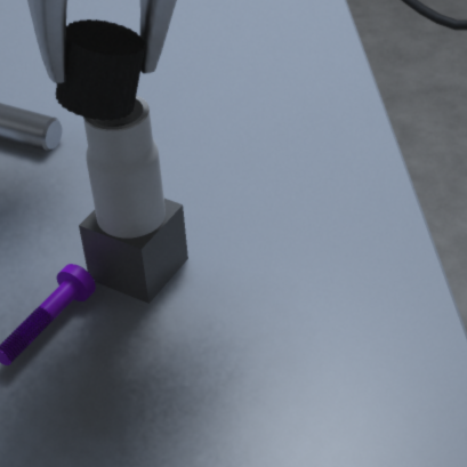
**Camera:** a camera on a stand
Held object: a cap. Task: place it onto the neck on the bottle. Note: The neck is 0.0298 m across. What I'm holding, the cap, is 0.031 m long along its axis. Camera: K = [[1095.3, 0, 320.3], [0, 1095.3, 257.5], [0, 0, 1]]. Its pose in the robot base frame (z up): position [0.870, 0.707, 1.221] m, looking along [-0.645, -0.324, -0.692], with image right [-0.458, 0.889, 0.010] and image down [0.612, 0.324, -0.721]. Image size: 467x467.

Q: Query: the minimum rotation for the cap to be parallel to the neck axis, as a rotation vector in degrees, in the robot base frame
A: [8, 15, 0]

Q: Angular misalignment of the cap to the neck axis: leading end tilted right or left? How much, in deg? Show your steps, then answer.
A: Leading end at (95, 100)
30 mm back along its center line: (104, 39)
If it were straight, that would be at (85, 43)
The difference has a component of 19.3 px right
At about 2.37 px/mm, that's 19.3 / 2.37 = 8.1 mm
Its top leans asin(8.1 / 30) = 16° that way, so its leading end points left
Final answer: 16° left

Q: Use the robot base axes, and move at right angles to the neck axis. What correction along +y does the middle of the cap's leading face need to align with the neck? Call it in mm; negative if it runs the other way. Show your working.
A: Move right ≈ 8.5 mm, along [-0.65, 0.76, 0.00]
Move to the far side ≈ 1.0 mm, along [-0.76, -0.65, 0.00]
y: 8.5 × 0.76 + 1.0 × -0.65 = 5.8 mm
Final answer: 5.8

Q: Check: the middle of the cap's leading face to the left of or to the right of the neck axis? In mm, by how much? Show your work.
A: Leading end at (95, 100), neck at (116, 110)
Gap along the axis ≈ 7.2 mm
Pushed straight on, it lands at (97, 114)
Its miss has a component of 19.2 px left
Scale that way ≈ 2.25 px/mm
Offset = 19.2 / 2.25 = 8.5 mm
Final answer: 8.5 mm left

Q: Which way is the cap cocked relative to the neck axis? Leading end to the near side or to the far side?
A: Near side

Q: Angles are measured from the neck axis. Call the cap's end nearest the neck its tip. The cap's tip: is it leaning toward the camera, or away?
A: toward

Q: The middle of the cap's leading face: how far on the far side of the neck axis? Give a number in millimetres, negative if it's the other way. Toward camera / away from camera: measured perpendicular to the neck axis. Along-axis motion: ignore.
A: -1.0

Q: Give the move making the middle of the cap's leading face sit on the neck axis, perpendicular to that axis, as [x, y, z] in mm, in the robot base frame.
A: [-6.2, 5.9, 0.0]

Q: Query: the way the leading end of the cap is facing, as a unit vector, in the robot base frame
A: [0.26, -0.13, -0.96]
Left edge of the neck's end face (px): (84, 114)
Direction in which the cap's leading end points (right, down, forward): [-0.25, 0.81, 0.54]
